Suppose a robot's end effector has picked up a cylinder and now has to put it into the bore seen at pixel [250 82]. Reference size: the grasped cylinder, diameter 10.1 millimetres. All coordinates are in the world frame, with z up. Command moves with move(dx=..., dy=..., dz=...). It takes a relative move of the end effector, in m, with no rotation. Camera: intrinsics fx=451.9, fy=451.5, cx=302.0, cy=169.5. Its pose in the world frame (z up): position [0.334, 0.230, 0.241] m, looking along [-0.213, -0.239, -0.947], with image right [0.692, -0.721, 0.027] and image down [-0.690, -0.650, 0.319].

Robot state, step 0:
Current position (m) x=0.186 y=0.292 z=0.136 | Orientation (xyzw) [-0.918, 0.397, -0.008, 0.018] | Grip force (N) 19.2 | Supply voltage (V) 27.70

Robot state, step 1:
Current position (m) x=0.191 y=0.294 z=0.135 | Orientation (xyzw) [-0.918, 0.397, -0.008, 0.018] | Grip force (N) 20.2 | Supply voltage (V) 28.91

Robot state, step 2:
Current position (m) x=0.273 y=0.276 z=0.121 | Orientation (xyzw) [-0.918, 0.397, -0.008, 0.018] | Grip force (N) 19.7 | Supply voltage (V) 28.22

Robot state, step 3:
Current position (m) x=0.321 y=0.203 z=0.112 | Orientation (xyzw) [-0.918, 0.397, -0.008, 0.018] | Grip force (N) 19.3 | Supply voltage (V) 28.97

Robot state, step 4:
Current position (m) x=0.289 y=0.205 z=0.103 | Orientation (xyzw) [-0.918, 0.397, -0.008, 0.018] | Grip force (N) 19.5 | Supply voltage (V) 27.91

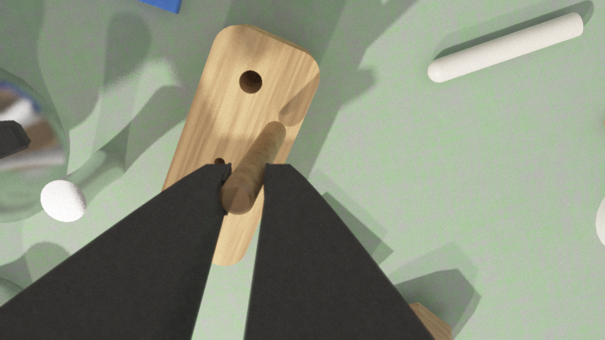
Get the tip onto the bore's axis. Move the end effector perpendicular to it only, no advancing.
move(dx=0.008, dy=0.022, dz=0.000)

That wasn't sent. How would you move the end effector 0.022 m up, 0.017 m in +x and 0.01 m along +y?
move(dx=0.017, dy=0.010, dz=0.022)
